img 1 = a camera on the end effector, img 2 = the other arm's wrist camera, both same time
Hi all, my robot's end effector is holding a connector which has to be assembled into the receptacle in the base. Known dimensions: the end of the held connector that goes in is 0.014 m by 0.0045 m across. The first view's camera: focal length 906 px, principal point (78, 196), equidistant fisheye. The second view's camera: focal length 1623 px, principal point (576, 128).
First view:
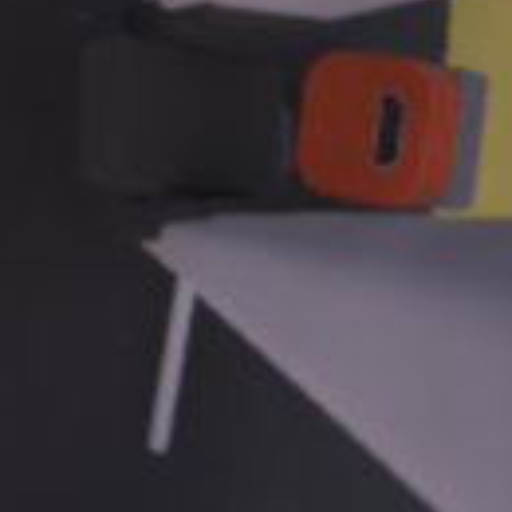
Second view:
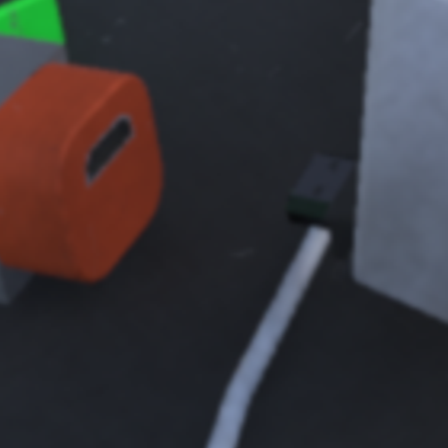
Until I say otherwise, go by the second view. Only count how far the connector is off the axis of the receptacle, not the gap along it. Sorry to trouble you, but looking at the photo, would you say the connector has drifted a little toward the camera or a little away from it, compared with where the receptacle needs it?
away

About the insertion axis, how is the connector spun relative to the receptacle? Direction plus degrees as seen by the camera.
CCW 8.9°

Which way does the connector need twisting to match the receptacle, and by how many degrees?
Clockwise, 8.9°

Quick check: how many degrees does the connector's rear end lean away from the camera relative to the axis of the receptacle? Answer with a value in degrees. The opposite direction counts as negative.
-2.5
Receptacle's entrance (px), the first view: (389, 130)
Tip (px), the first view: (282, 141)
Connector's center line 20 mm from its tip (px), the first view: (214, 128)
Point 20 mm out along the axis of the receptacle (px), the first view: (342, 123)
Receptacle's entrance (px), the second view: (108, 146)
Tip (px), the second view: (304, 182)
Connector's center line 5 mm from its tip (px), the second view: (332, 188)
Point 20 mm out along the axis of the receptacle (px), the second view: (219, 165)
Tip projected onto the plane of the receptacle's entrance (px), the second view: (125, 152)
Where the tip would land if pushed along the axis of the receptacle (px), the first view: (368, 149)

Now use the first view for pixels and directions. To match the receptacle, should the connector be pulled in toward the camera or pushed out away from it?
Pulled in
